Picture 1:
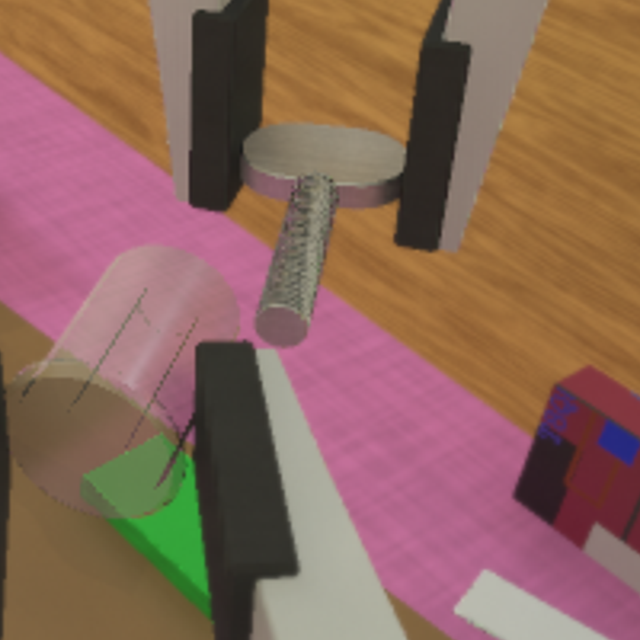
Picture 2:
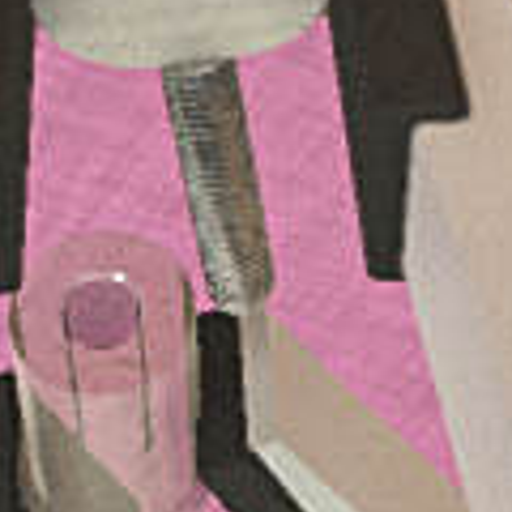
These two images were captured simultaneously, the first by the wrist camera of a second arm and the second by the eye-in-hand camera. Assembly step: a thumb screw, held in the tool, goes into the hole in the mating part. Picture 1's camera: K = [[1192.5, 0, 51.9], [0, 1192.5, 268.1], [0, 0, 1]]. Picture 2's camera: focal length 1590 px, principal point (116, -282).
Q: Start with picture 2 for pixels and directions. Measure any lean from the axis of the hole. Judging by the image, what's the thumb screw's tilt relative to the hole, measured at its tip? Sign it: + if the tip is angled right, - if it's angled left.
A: 6°

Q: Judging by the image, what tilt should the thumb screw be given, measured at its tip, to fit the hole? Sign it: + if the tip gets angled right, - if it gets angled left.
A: -6°

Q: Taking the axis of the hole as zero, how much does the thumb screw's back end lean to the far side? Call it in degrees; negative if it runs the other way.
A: 1

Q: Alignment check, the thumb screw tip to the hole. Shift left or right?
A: Left

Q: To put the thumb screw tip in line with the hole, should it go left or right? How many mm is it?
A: Left, 12.0 mm
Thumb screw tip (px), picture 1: (280, 327)
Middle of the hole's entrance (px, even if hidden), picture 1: (169, 306)
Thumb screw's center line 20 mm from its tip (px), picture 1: (306, 229)
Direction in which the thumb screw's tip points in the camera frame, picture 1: [-0.30, 0.55, -0.78]
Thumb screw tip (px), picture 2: (241, 284)
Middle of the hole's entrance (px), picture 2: (101, 308)
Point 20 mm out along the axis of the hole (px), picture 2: (85, 154)
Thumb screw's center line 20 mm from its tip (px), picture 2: (209, 126)
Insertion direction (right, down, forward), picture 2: [0.06, 0.82, 0.58]
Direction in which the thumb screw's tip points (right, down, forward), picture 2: [0.17, 0.81, 0.56]
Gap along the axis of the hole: 1.6 mm
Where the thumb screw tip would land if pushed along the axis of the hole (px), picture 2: (241, 296)
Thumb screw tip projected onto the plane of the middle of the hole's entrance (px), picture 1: (276, 336)
